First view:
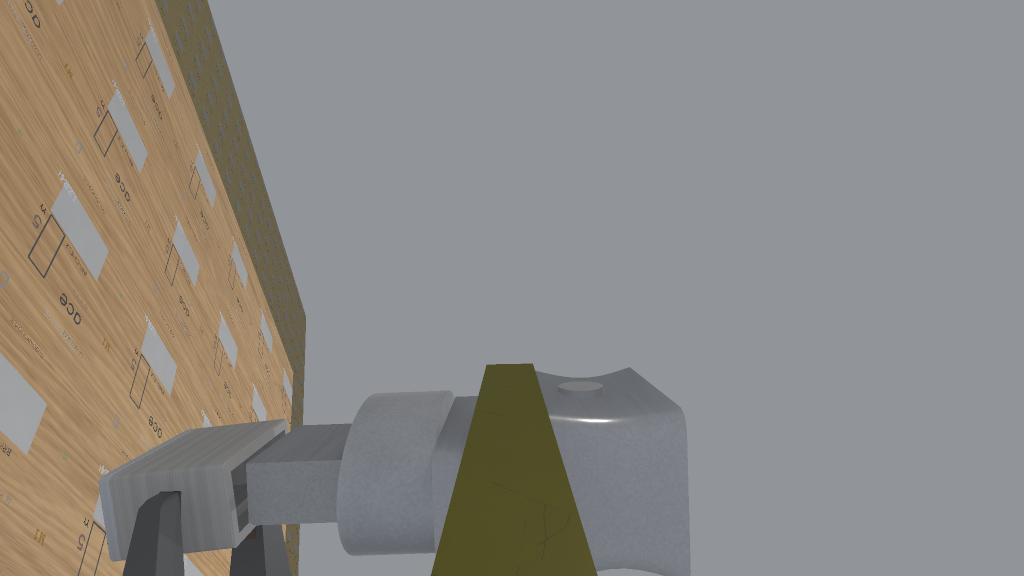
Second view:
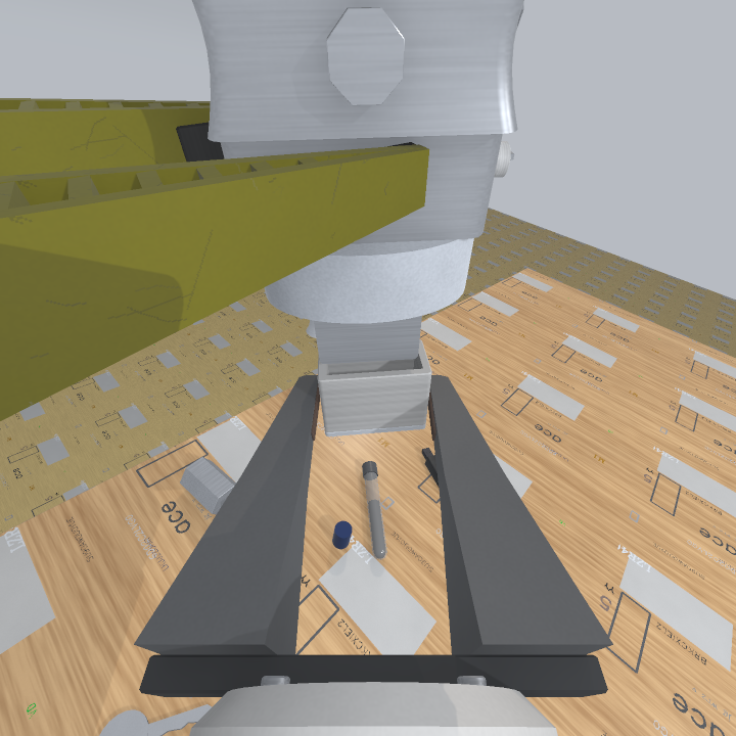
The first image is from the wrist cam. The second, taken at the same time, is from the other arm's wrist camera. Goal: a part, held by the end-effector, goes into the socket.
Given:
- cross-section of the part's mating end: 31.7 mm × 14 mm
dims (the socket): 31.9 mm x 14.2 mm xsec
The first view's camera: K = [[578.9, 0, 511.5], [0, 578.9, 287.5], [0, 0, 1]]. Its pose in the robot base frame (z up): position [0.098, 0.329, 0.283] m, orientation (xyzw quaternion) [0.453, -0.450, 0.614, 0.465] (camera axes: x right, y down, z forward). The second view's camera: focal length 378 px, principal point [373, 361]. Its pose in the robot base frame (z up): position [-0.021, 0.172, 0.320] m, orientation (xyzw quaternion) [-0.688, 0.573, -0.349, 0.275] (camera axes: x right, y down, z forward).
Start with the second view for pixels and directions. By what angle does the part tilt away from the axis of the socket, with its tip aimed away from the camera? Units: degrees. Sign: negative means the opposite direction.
4.2

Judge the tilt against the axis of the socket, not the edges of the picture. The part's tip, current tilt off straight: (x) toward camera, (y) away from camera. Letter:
y

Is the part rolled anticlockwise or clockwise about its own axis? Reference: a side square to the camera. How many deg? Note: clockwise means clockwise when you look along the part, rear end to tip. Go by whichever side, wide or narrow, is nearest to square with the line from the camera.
Anticlockwise, 2.4°

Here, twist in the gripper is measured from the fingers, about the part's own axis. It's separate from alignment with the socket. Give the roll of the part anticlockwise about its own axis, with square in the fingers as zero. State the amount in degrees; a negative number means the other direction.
-26.3

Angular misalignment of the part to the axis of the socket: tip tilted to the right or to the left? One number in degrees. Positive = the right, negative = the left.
0.1

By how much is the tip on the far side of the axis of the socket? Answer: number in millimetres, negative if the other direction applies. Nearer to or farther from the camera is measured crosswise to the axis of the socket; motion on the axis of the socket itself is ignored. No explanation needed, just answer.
1.4

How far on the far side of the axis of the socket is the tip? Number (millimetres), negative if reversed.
1.4

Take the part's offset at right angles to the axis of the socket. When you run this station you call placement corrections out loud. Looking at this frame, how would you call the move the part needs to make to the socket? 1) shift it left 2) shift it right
2

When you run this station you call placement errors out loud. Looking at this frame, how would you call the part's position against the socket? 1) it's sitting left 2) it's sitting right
1
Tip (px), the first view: [274, 470]
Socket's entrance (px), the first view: [264, 475]
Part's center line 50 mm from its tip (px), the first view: [475, 462]
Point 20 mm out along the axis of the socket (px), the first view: [343, 466]
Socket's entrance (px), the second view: [372, 358]
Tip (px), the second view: [368, 347]
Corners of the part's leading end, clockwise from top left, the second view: [323, 337], [409, 333], [415, 358], [322, 364]
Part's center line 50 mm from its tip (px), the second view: [363, 196]
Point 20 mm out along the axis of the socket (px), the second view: [372, 307]
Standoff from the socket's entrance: 3.4 mm
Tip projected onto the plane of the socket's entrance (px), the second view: [368, 355]
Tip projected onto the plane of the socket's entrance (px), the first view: [261, 471]

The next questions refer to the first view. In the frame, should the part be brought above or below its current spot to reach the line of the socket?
Below

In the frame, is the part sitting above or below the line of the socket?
Above

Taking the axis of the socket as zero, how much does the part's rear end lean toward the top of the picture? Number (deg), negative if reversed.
-4.1

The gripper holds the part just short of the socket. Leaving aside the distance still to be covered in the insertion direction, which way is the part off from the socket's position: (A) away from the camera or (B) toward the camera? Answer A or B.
B
